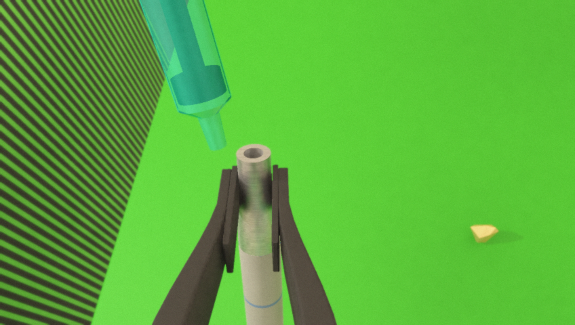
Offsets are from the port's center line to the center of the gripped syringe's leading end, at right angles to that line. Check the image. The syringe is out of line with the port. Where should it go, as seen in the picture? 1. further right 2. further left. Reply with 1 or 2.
1

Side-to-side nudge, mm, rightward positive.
9.7 mm

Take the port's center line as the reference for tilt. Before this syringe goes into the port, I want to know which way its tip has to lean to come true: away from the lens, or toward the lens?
Away from the lens

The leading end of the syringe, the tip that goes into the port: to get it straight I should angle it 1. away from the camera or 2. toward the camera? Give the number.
1

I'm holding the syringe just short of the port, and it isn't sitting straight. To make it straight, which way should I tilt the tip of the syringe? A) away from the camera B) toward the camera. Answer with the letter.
A

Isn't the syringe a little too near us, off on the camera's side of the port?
Yes

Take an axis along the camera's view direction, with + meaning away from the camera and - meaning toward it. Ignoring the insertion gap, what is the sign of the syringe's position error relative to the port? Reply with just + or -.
-

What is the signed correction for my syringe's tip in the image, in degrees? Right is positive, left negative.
-10°
